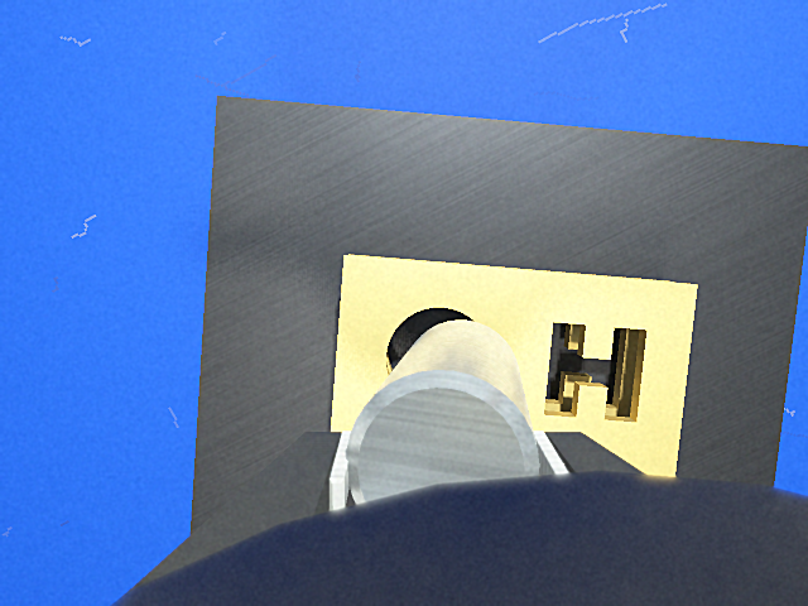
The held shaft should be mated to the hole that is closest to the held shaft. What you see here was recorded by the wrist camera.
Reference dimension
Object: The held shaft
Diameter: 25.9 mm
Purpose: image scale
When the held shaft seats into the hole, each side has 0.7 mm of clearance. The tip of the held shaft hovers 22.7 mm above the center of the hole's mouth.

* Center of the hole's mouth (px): (438, 359)
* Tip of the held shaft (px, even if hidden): (461, 375)
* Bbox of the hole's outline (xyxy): [386, 307, 491, 411]
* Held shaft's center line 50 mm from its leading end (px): (447, 435)
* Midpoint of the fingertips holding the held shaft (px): (442, 444)
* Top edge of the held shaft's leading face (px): (461, 327)
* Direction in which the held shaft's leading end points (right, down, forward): [0.12, -0.08, 0.99]
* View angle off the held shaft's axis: 11 degrees
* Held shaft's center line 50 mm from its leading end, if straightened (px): (489, 435)
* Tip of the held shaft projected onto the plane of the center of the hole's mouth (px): (453, 359)
